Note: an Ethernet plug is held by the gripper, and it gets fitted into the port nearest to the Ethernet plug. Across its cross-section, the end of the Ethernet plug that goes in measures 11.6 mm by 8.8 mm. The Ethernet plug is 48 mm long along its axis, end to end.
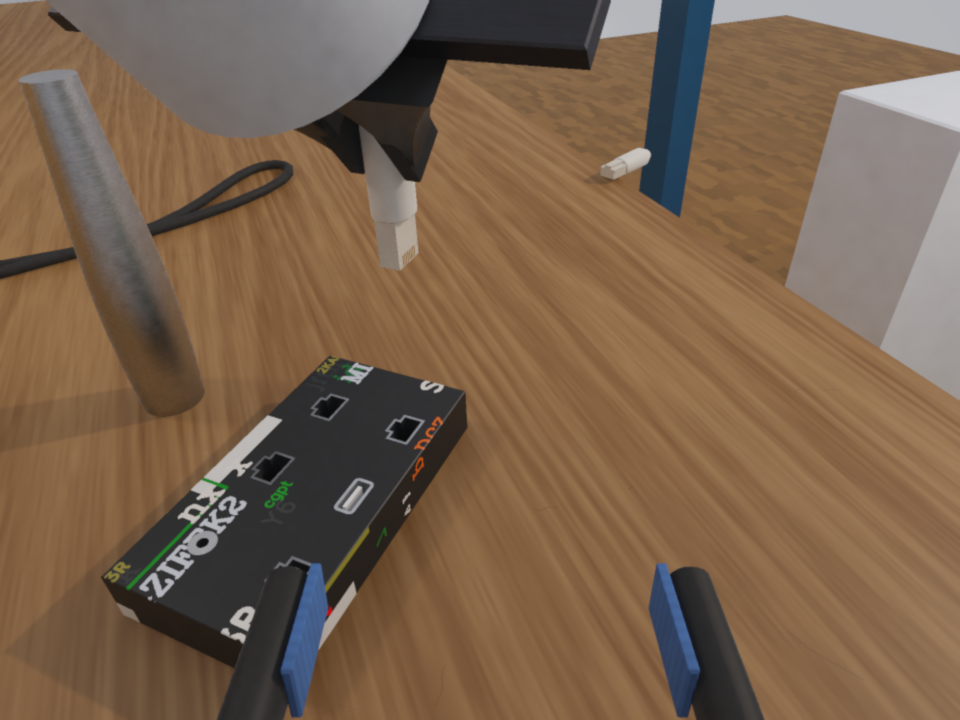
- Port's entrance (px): [405, 429]
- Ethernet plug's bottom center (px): [399, 260]
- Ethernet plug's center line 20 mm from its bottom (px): [392, 197]
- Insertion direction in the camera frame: [0.03, 0.80, 0.60]
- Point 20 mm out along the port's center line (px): [400, 387]
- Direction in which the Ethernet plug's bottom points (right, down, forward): [0.03, 0.80, 0.60]
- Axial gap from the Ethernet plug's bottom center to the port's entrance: 72 mm
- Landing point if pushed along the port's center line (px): [419, 436]
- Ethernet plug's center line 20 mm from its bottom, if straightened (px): [392, 197]
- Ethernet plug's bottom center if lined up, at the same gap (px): [383, 255]

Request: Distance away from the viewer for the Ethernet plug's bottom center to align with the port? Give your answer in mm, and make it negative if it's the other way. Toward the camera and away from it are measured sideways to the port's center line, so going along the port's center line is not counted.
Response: 4
